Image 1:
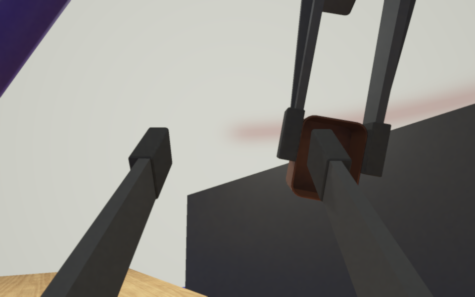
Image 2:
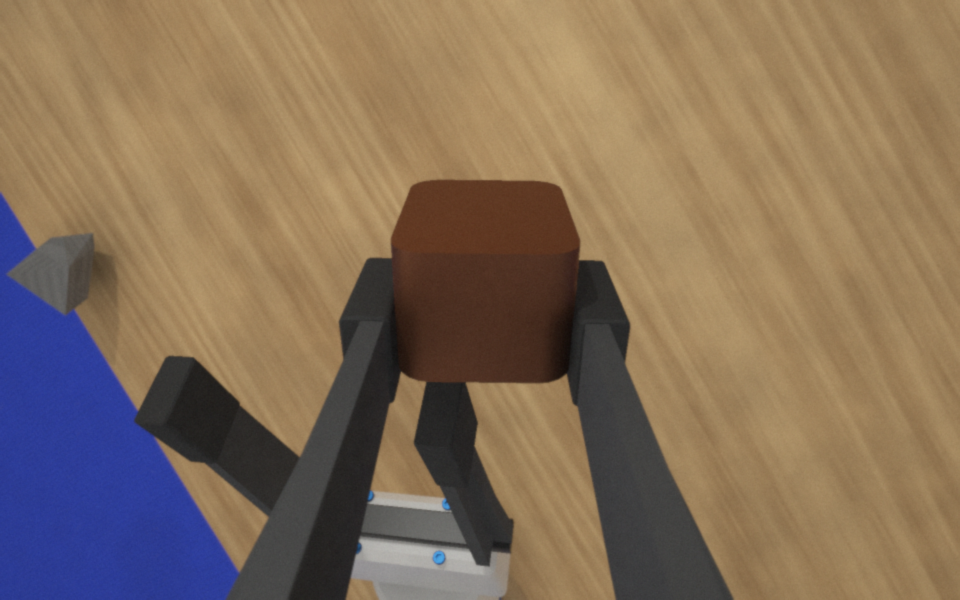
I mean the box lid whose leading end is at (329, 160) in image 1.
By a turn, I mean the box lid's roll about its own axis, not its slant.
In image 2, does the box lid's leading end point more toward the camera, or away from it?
away
